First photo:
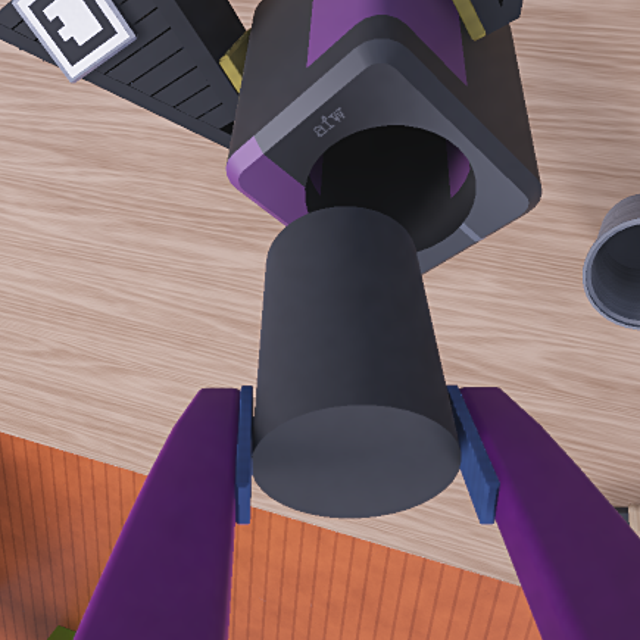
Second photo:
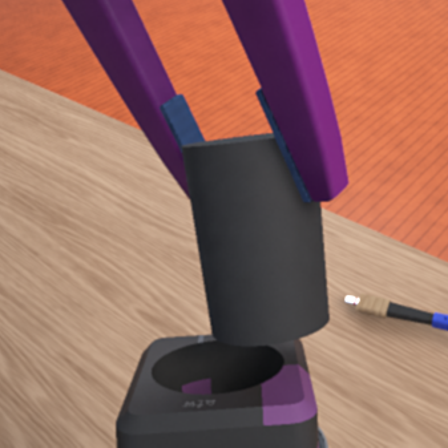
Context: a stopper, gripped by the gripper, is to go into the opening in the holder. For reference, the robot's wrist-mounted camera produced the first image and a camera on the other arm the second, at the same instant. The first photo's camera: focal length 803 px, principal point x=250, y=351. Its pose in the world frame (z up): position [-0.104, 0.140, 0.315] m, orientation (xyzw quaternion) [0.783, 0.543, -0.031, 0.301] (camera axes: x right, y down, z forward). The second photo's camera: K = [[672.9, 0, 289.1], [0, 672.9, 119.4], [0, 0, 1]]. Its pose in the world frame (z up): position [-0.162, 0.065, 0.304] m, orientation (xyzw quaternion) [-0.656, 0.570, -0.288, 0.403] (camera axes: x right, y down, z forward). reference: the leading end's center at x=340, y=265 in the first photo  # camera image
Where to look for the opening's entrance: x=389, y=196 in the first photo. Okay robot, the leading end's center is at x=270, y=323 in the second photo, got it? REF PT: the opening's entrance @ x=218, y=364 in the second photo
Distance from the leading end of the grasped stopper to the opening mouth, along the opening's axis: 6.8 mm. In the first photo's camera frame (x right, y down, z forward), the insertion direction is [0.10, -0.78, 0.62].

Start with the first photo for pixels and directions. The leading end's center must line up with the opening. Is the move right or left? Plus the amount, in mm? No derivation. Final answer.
Right, 6.9 mm
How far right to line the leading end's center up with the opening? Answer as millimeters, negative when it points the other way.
6.9
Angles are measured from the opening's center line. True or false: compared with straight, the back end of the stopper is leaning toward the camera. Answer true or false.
true
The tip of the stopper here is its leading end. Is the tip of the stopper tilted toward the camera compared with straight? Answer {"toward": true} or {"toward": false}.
{"toward": false}
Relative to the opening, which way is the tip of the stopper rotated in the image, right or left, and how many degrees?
Left, 4 degrees
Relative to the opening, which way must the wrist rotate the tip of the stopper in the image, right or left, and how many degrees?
Right, 4 degrees
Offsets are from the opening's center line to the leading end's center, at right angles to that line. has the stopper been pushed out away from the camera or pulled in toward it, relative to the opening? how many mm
pushed out away from the camera, 7.4 mm
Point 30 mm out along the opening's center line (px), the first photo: x=391, y=356
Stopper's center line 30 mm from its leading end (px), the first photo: x=352, y=430
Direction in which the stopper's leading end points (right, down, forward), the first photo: [0.02, -0.76, 0.65]
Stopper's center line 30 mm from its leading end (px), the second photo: x=252, y=166
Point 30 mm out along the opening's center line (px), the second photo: x=211, y=205
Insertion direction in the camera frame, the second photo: [0.04, 1.00, 0.05]
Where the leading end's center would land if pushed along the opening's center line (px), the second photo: x=272, y=359
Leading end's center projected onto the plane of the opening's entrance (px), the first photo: x=342, y=233
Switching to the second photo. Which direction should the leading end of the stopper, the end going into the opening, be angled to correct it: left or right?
left
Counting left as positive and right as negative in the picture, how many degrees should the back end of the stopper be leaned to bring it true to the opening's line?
-4°
